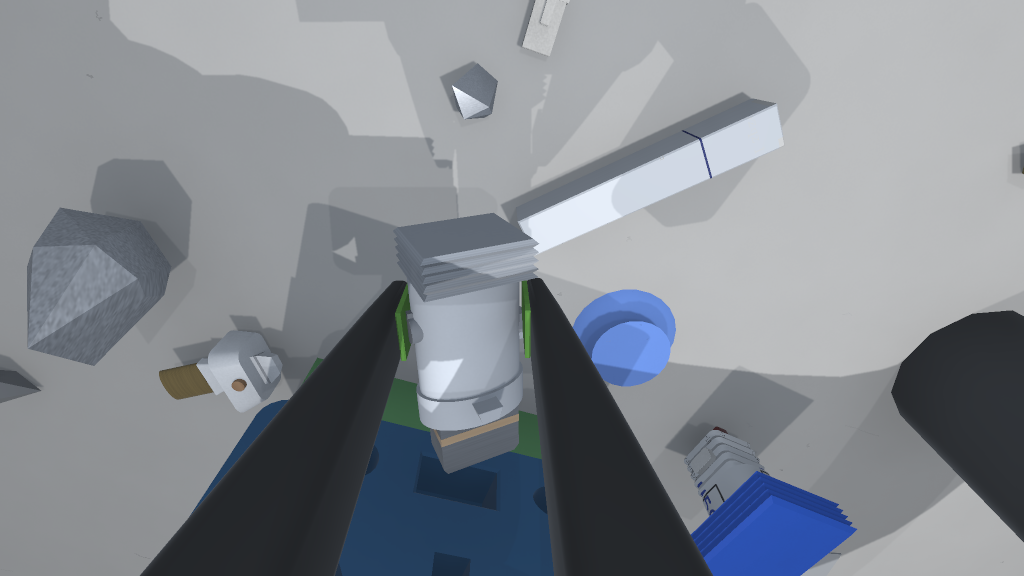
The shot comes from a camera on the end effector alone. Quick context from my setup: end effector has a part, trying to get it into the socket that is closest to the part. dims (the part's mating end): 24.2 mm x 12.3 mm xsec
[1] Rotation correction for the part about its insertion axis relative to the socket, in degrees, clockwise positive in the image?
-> +24
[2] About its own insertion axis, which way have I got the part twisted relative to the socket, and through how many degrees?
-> Counterclockwise, through 24 degrees.
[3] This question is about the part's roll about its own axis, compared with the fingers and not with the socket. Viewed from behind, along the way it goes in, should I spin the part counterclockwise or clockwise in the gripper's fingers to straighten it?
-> clockwise
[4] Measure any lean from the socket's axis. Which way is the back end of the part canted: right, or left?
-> It's canted left.
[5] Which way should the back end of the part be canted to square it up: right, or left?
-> It should be canted right.
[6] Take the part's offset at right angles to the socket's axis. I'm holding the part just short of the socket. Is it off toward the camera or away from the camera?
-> It's off toward the camera.
